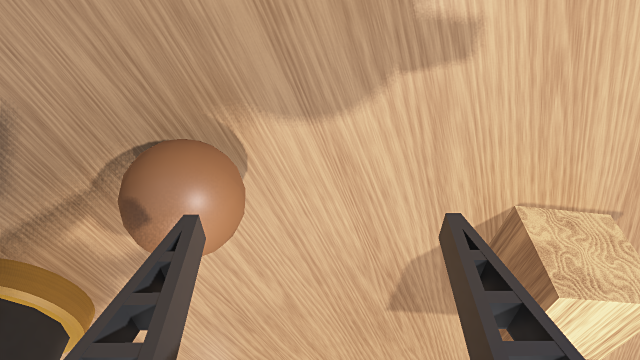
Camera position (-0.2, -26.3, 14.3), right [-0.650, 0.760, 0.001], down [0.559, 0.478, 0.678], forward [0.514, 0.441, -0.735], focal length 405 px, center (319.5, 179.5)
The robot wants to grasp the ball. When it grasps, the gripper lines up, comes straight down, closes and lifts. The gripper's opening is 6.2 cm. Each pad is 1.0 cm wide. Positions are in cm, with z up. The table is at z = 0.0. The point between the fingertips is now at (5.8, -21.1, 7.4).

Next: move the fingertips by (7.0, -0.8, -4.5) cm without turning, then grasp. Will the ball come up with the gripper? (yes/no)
yes
